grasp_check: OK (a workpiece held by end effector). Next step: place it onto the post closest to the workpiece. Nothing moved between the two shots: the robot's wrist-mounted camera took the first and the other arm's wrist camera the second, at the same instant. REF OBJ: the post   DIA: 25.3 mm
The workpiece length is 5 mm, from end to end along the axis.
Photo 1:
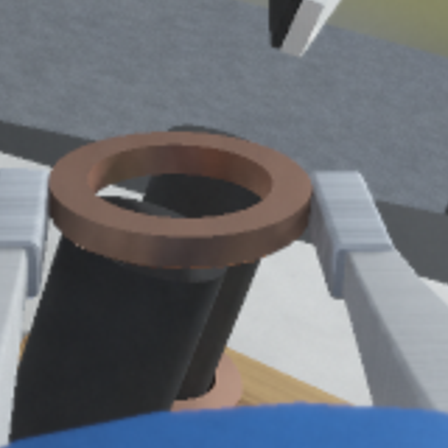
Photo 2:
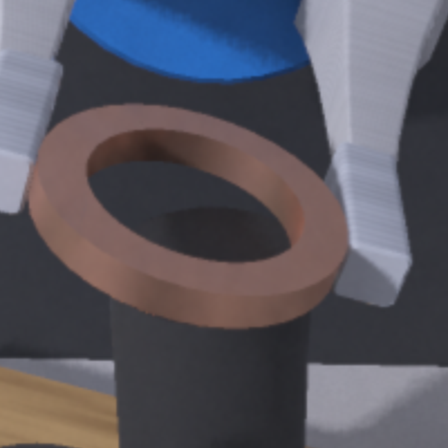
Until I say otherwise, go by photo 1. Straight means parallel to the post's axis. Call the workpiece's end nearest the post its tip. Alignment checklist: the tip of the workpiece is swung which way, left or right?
right
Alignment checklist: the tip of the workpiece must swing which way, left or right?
left
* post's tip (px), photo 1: [149, 236]
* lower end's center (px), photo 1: [179, 209]
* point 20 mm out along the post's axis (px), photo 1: [191, 116]
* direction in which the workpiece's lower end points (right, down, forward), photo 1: [0.00, 0.92, 0.39]
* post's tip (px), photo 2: [210, 262]
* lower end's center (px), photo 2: [186, 224]
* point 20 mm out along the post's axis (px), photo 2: [209, 122]
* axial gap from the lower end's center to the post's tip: 5.6 mm
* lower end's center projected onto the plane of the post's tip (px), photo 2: [187, 262]
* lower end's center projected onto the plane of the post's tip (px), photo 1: [167, 242]
